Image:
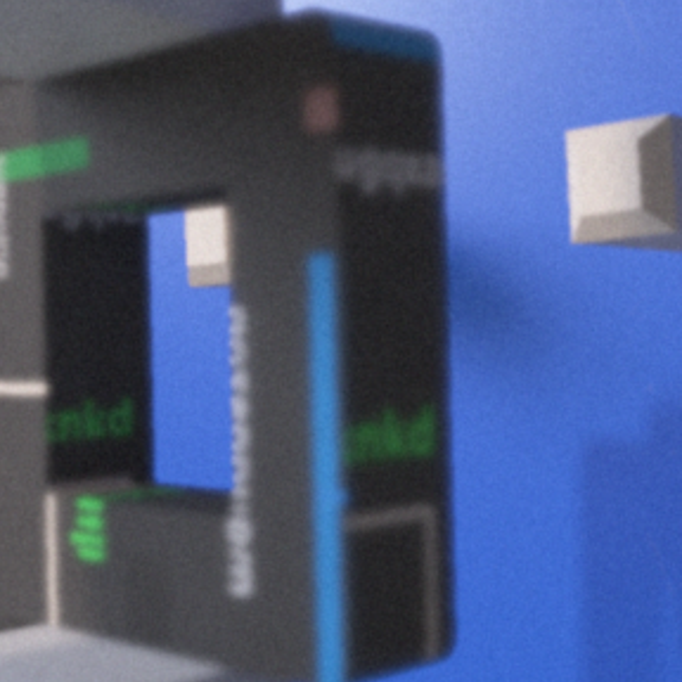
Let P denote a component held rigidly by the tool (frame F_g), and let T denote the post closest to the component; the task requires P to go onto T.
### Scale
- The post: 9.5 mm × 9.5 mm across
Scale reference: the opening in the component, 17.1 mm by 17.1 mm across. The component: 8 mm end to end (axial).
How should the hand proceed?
Swing the component's tail end 4° towards the camera, pivoting on its leading end. Turn it 2° counterclockwise, as seen from its tail end. Move the component 13.3 mm up in the image. Then push it straight on.
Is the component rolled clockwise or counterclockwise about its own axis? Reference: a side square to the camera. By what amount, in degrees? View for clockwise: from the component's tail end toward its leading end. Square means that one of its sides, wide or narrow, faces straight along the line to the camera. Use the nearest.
Clockwise, 1°
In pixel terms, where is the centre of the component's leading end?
(240, 348)
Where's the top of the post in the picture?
(607, 178)
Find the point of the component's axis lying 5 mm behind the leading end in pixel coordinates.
(175, 350)
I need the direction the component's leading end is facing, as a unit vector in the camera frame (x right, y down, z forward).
[0.72, -0.02, 0.70]
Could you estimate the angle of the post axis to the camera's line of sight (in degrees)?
29°
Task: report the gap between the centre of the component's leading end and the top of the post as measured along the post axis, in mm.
40.6 mm
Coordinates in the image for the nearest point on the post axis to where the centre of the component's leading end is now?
(266, 125)
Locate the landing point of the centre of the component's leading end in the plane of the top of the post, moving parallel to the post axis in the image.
(584, 340)
